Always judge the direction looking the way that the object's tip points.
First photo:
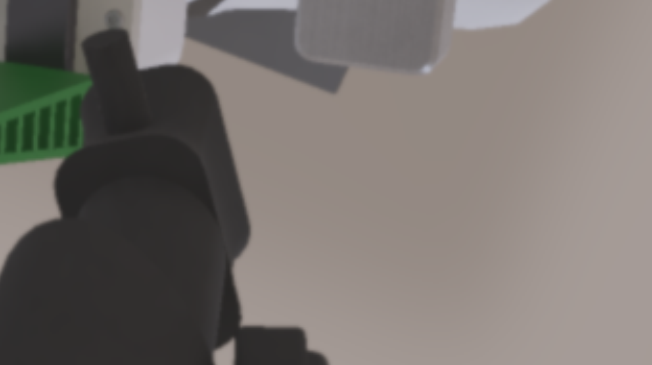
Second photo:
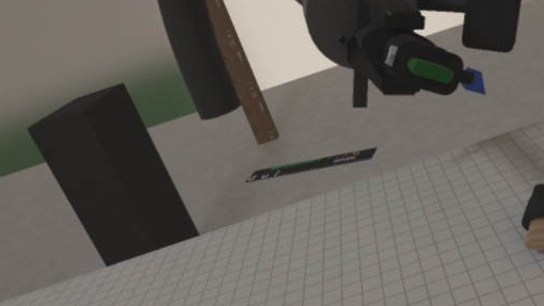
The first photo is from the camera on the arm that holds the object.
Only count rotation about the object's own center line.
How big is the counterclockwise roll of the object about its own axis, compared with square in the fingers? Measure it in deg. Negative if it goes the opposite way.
+15
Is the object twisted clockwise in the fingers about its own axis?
no
